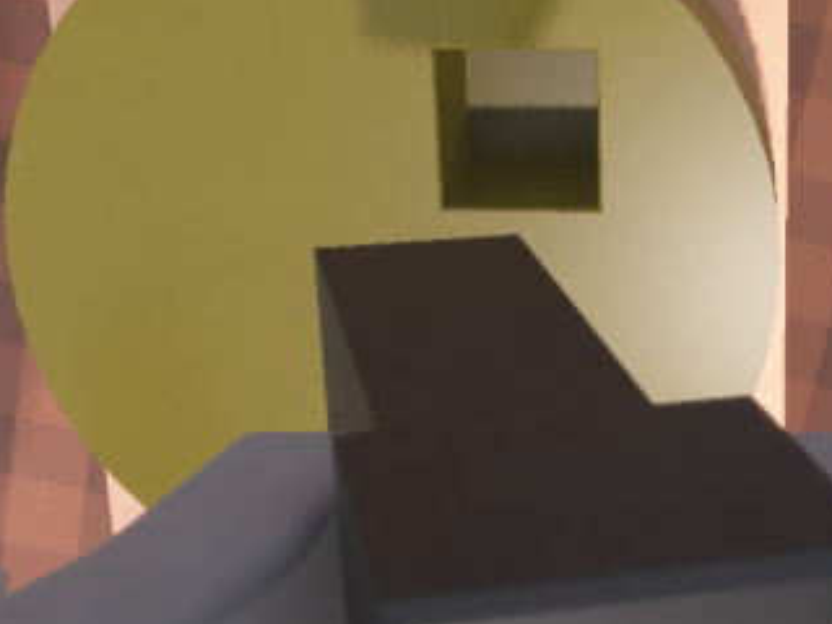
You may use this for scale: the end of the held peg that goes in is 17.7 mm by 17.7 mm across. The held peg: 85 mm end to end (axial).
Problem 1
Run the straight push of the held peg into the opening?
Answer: Not yet. Tilt the held peg's tail end 16 deg to the left, pivoting on its tip. Shift the held peg 1.1 mm to the right and 4.7 mm toward the top of the picture. Then guide it straight in.
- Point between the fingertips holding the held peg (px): (582, 538)
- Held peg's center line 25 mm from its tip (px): (466, 427)
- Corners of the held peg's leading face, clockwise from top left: (313, 247), (518, 233), (526, 424), (329, 443)
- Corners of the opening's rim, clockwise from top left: (433, 50), (595, 50), (599, 209), (442, 209)
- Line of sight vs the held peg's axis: 18 deg
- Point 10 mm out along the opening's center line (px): (508, 148)
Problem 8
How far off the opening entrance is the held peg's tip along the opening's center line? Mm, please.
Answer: Can't tell exactly when looking along the axis: probably 60 to 85 mm. A look from the side would settle it.
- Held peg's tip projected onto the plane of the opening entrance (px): (510, 169)
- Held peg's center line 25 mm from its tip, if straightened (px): (372, 438)
